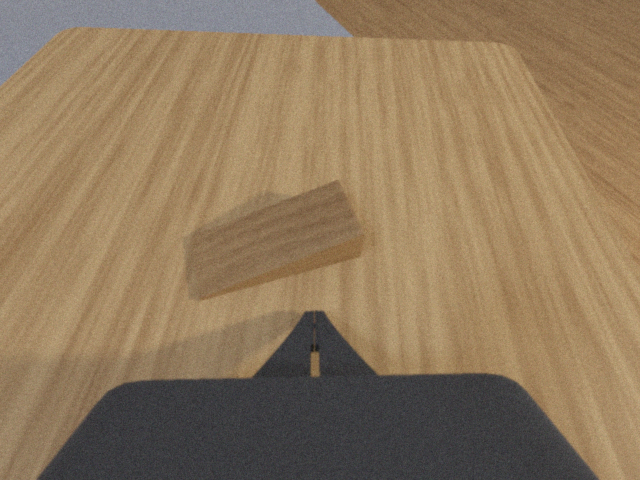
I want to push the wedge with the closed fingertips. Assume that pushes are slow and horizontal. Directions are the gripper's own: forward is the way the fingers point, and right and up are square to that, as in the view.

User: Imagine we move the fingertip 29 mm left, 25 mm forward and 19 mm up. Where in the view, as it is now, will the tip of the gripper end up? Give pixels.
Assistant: [258, 258]

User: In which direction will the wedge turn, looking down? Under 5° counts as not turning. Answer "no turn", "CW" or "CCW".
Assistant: CW

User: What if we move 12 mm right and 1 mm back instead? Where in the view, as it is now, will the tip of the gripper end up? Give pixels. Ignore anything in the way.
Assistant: [339, 314]

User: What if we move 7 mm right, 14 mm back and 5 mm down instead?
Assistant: [329, 340]
